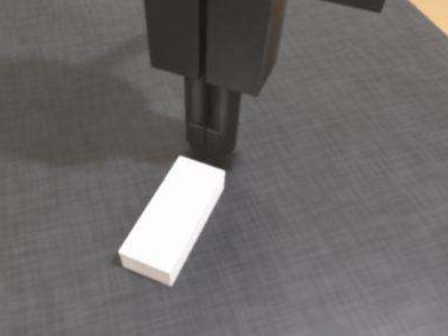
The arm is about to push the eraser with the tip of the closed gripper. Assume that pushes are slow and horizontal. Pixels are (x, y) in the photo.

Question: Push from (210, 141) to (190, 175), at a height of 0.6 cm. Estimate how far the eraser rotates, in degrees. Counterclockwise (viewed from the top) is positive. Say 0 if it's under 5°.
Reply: 0
